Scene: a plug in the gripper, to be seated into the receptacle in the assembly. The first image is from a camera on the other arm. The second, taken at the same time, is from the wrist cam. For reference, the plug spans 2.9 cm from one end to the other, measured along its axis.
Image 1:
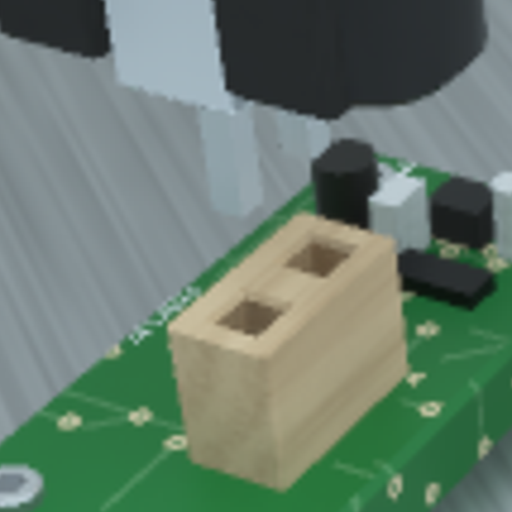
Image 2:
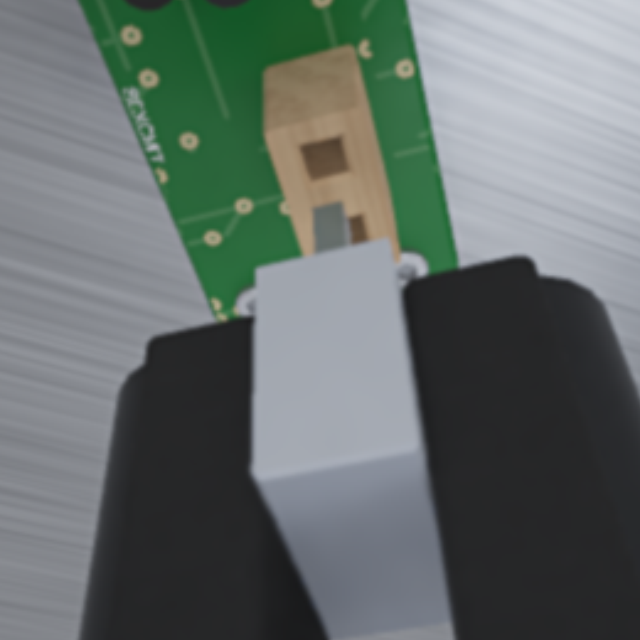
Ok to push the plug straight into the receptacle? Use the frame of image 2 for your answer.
Yes. It's lined up and straight, so guide it straight in.

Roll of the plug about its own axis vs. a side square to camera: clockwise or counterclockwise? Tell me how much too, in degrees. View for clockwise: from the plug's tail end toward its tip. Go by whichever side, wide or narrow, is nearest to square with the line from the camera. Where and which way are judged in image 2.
Counterclockwise, 9 degrees

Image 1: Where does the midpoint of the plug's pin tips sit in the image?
(273, 176)

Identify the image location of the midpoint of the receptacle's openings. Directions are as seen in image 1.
(283, 283)

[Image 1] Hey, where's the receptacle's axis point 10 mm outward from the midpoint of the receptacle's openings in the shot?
(266, 159)

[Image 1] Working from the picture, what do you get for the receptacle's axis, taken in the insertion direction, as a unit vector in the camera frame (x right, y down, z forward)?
[0.00, 0.79, 0.61]

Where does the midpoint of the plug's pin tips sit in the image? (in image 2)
(342, 257)

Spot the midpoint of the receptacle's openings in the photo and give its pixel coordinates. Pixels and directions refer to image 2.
(336, 201)

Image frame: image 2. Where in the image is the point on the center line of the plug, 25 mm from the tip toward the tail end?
(364, 502)

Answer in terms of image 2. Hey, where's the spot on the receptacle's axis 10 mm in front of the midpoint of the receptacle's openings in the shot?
(343, 272)

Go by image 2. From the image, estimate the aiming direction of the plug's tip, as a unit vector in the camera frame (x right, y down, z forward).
[0.00, -0.68, 0.73]

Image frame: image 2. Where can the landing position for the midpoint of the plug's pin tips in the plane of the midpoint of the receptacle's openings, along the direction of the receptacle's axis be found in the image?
(337, 197)

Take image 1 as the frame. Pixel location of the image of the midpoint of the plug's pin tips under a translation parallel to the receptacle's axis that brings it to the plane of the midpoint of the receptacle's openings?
(287, 281)

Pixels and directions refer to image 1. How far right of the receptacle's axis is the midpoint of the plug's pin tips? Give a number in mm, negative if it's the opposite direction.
0.3

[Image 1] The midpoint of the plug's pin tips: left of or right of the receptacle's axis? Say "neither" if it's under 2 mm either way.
neither
